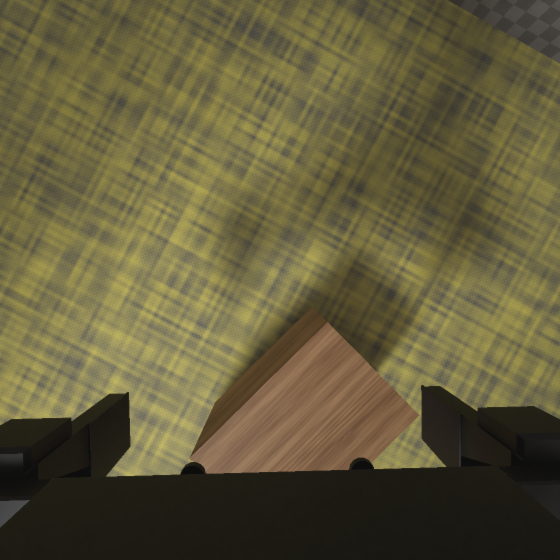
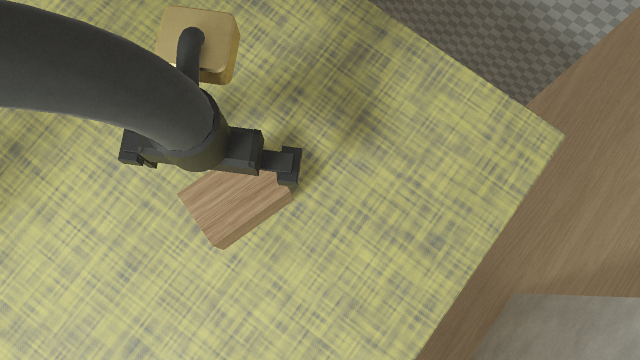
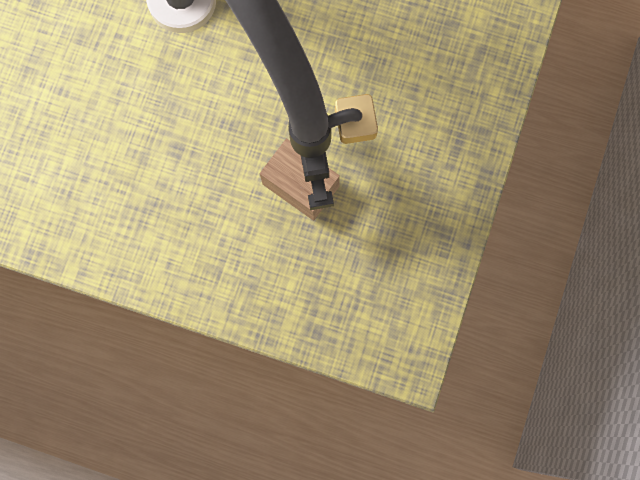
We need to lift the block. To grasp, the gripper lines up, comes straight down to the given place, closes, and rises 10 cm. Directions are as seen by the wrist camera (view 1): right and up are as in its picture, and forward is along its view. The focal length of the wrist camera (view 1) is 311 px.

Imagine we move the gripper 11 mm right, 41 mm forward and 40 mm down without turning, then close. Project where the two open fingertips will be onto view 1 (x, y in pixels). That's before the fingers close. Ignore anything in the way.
(192, 465) and (405, 459)

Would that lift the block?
No.
